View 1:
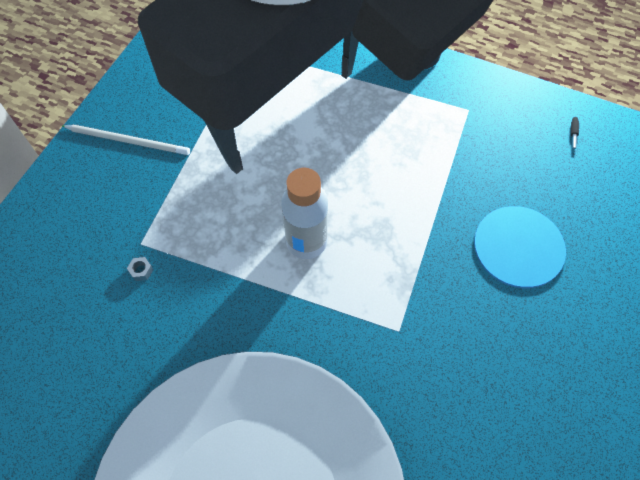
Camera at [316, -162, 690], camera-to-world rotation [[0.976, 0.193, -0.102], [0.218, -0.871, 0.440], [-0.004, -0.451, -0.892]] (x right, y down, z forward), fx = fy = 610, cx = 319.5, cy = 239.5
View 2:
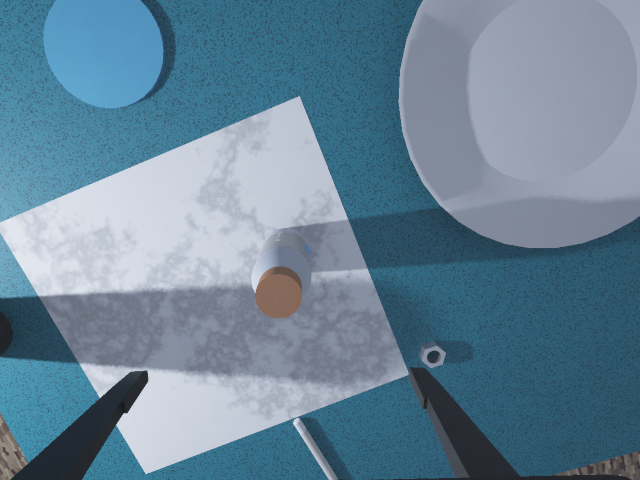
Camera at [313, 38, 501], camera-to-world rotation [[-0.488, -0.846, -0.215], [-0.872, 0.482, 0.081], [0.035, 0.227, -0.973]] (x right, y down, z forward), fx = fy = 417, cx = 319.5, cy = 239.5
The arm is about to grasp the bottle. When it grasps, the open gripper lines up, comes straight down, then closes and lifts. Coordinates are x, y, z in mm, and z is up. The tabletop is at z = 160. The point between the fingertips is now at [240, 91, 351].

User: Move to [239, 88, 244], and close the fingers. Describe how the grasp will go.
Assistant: It's held firmly, and lifts cleanly.

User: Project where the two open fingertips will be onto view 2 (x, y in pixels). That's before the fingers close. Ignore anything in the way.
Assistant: [212, 284] and [372, 283]

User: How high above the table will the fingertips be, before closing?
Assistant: 84 mm
